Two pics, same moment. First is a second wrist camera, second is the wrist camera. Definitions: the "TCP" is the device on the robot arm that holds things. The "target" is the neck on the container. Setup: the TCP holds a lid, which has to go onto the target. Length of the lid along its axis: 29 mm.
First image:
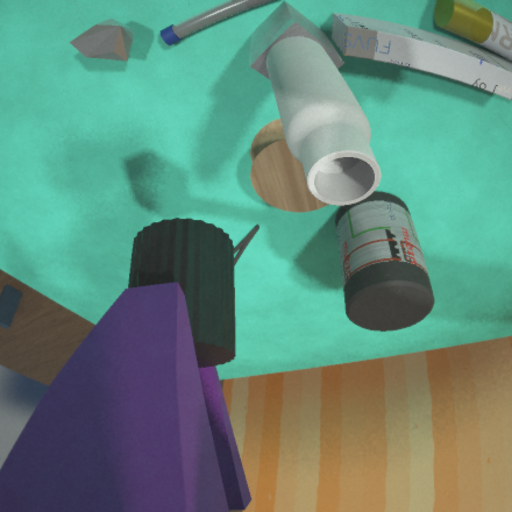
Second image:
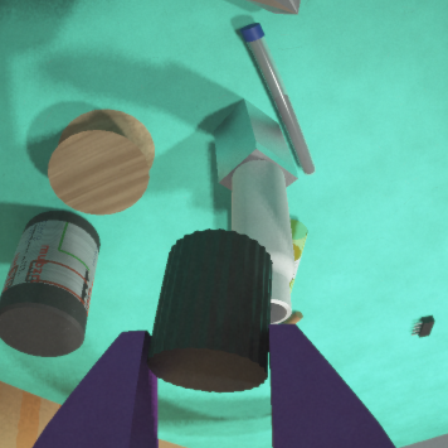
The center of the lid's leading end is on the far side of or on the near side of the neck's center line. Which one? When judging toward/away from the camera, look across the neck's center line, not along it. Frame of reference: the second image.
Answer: Near side
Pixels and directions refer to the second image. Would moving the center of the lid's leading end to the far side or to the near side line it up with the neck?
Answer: Far side
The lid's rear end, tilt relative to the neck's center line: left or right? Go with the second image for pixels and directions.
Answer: Left
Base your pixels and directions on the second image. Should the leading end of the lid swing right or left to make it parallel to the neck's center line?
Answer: Left
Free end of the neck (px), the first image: [344, 180]
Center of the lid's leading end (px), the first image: [183, 247]
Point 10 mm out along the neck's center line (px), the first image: [354, 209]
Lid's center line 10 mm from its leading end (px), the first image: [181, 281]
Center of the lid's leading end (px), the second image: [220, 264]
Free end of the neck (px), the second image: [265, 313]
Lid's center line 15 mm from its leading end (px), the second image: [213, 315]
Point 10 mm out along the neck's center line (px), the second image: [266, 338]
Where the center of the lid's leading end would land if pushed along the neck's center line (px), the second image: [221, 236]
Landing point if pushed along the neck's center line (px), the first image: [184, 221]
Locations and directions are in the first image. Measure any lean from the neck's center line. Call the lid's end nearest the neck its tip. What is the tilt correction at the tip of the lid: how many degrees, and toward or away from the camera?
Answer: 5° away from the camera
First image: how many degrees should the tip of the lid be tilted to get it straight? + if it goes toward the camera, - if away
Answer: -5°
